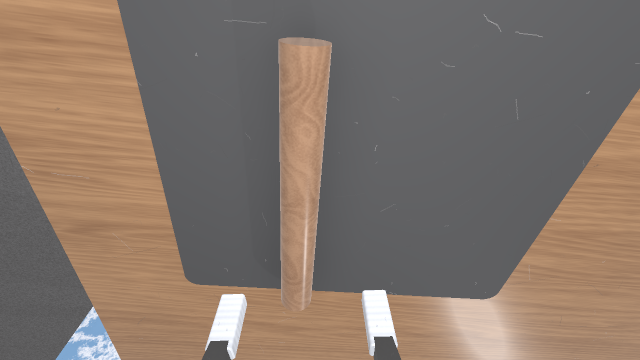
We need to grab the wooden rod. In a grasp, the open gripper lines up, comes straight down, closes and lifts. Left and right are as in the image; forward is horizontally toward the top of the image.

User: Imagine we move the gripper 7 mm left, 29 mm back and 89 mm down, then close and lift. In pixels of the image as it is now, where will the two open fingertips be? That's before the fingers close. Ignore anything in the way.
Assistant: (266, 216) and (333, 214)

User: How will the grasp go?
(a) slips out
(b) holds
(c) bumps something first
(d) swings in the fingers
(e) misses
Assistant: b

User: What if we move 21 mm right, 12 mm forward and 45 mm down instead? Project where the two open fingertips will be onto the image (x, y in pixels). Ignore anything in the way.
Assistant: (299, 209) and (391, 206)

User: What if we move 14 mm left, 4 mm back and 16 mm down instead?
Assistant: (225, 275) and (327, 272)

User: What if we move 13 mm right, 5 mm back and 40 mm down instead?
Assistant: (285, 240) and (374, 237)

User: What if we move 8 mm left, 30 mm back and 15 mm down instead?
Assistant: (245, 309) and (339, 306)
